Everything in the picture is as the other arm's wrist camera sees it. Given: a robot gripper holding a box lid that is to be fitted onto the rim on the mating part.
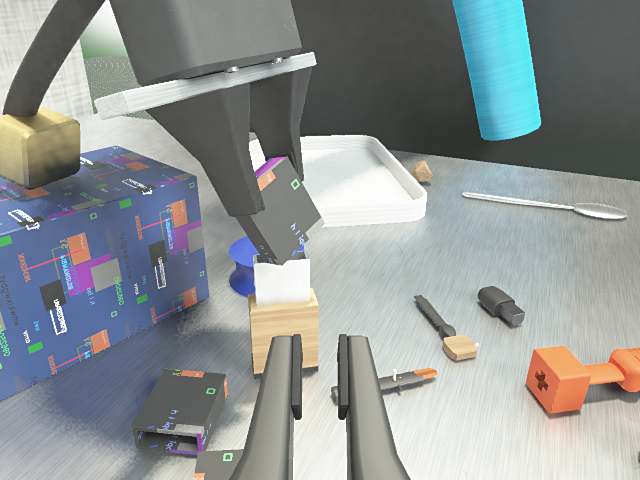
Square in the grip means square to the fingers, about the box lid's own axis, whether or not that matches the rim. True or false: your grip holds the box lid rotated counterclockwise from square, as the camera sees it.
False
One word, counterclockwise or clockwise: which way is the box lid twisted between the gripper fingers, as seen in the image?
clockwise
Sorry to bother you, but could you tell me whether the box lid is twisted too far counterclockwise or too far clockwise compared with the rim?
Counterclockwise
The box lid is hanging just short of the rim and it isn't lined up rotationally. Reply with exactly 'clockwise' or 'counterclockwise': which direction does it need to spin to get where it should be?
clockwise
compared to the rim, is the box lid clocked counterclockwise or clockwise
counterclockwise
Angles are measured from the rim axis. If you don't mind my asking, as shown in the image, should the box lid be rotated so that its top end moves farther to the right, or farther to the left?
Its top end should move 27° farther to the right.
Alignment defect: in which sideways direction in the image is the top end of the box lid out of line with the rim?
Left
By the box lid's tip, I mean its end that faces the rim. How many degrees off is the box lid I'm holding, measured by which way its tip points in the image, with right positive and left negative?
27°
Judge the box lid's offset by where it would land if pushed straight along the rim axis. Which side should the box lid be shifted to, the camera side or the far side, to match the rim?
The far side, 2.8 mm.
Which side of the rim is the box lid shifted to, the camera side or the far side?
The camera side, 2.8 mm.
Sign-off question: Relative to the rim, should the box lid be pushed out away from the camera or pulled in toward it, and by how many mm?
Out away from the camera, 2.8 mm
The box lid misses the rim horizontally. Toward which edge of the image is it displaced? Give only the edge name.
right
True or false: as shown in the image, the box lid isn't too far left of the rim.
True
